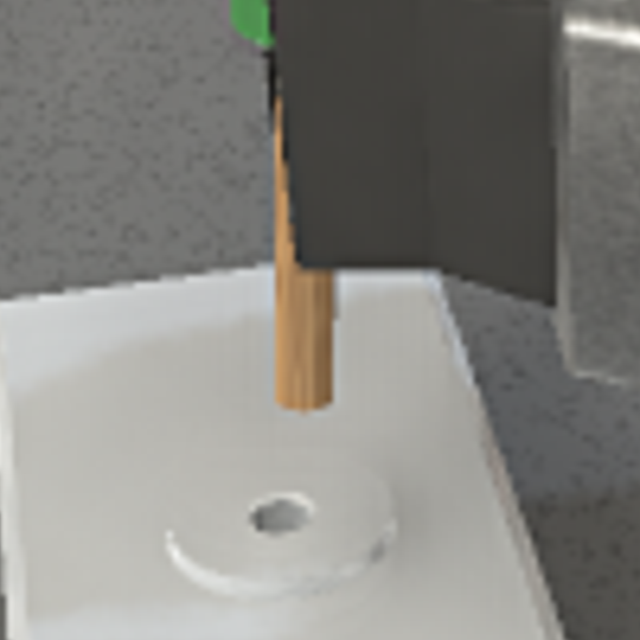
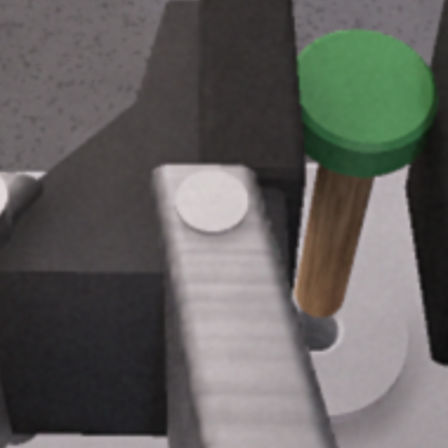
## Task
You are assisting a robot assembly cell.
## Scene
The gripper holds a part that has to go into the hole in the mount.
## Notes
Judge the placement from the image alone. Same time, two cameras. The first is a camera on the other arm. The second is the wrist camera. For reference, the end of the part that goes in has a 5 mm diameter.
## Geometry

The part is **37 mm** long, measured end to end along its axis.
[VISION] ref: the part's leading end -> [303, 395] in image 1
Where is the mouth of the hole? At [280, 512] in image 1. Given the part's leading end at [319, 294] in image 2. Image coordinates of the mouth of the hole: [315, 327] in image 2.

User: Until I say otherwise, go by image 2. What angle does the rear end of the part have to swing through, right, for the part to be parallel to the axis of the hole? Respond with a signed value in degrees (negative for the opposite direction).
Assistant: -2
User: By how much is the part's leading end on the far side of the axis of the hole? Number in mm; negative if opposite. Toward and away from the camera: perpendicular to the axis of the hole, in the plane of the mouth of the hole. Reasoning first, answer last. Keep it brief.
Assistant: Image 2: leading end at [319, 294], hole at [315, 327]
Image 1: leading end at [303, 395], hole at [280, 512]
Let g be the gap along the axis, d the offset away from image 2's camera, and s the offset to the right in image 2
s ≈ 0.0 mm
In image 2 it looks 3.3 mm out along the axis: 0.5 g + 0.87 d = 3.3
In image 1 it looks 9.5 mm out along the axis: 0.82 g + 0.1 d + 0.56 s = 9.5
Solving: g = 12.0 mm, d = -3.1 mm
Answer: -3.1
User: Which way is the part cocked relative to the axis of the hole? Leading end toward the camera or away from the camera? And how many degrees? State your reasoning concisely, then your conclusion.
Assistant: If it were straight, the part would be seen about 31° from end-on
It's seen about 26° from end-on
Its rear end leans 31 - 26 = 5° toward the camera, so its leading end points away from the camera
Answer: Away, 5°
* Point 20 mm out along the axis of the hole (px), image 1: [257, 312]
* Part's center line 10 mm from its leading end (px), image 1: [304, 289]
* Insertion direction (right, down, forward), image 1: [0.05, 0.71, 0.70]
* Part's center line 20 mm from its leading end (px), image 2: [341, 193]
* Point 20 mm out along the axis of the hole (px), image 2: [329, 222]
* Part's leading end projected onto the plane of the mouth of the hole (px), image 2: [311, 353]
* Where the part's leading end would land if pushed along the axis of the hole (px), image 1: [315, 512]
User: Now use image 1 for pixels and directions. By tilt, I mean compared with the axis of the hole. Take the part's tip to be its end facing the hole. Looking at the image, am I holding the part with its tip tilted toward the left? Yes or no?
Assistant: Yes
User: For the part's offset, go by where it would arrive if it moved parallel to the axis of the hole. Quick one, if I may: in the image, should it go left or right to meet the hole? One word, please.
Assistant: left
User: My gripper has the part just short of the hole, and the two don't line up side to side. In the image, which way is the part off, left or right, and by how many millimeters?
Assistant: Right, 3.1 mm
